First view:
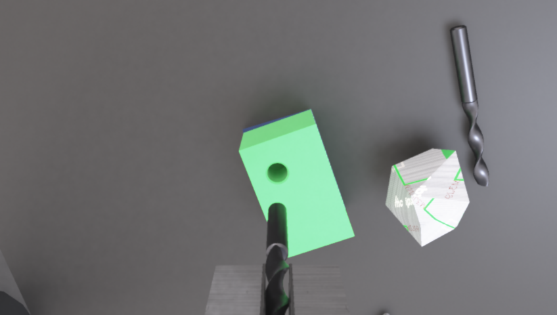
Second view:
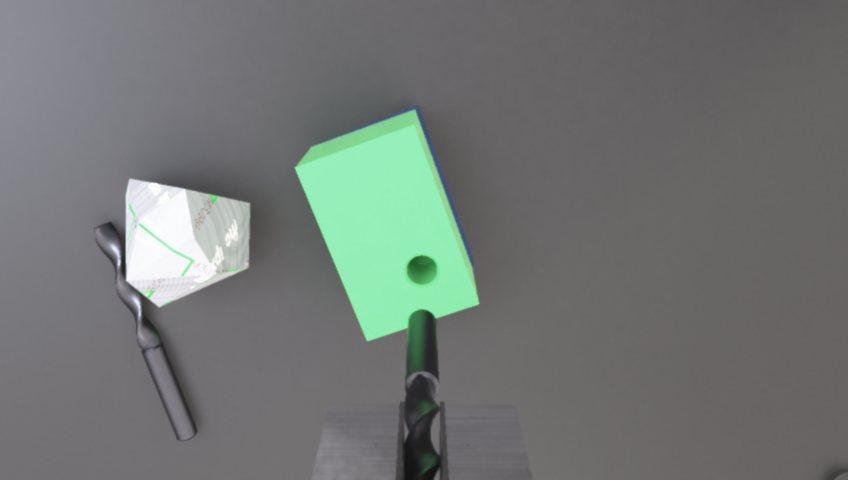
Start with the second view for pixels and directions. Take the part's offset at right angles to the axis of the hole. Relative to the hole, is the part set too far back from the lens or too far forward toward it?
Too far forward toward the lens, 1 mm.
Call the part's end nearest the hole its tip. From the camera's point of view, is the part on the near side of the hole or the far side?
The near side.
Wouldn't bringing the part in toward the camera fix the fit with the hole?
No
